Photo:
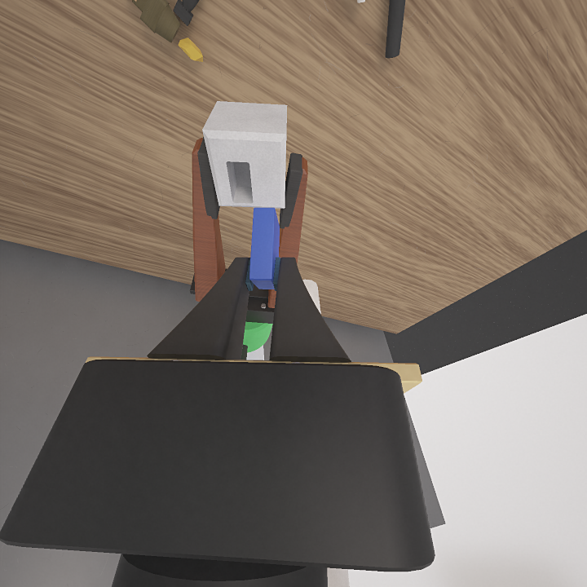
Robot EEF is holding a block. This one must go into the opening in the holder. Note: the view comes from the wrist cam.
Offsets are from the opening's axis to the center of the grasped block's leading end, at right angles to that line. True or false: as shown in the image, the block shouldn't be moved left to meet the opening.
False
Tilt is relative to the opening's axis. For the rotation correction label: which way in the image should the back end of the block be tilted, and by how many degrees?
Left, 5°
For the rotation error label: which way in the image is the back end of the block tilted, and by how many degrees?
Right, 5°
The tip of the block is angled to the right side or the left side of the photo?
It is angled to the left side.
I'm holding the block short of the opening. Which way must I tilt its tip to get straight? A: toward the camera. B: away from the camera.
B
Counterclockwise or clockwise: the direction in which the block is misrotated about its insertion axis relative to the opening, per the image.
counterclockwise
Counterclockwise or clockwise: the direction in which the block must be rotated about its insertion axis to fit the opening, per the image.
clockwise
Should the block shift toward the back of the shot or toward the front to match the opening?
Toward the front
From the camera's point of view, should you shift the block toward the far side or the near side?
The near side
